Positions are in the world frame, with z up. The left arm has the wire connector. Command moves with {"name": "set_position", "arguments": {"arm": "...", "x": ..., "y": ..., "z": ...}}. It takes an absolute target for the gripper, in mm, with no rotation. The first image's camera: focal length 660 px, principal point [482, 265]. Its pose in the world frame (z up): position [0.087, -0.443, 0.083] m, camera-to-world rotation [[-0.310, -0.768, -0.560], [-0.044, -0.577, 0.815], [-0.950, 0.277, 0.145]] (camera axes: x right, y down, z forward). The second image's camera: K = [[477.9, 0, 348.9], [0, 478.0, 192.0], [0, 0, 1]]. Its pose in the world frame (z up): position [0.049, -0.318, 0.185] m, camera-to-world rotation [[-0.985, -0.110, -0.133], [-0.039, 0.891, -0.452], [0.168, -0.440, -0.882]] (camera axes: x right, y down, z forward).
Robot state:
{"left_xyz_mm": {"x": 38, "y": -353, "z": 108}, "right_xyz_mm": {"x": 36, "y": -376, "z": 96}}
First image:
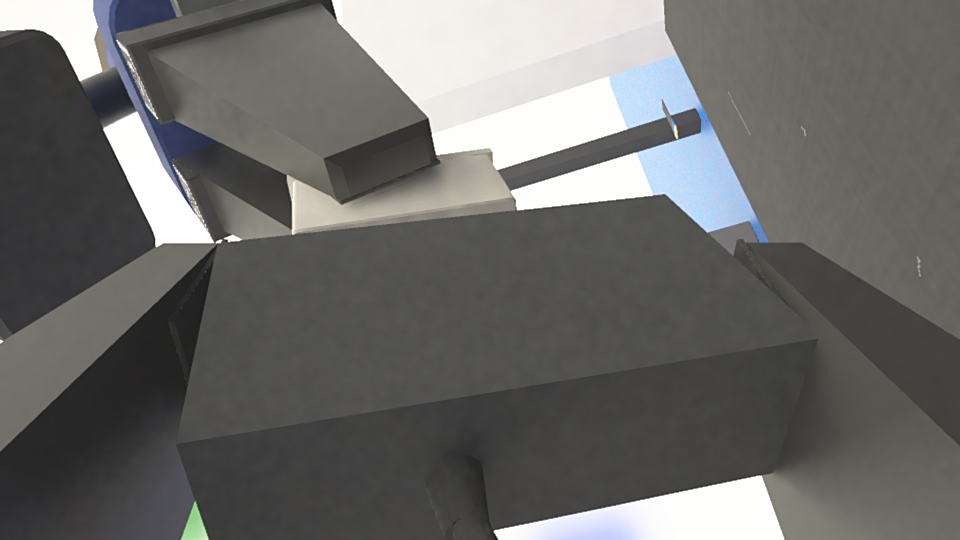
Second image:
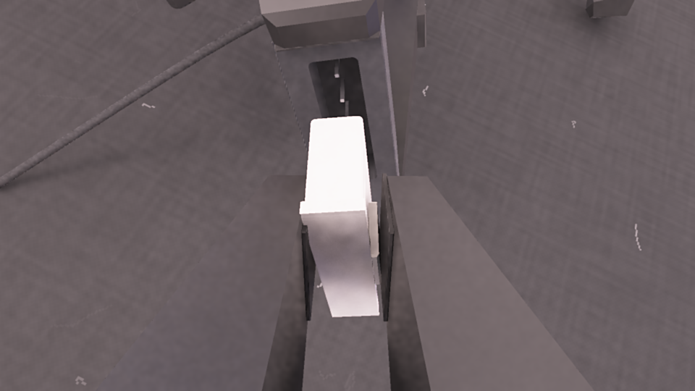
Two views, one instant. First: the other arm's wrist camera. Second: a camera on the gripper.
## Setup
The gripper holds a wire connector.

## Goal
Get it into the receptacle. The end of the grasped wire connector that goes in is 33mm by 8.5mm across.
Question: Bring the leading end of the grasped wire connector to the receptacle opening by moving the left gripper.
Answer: {"name": "set_position", "arguments": {"arm": "left", "x": 38, "y": -365, "z": 108}}
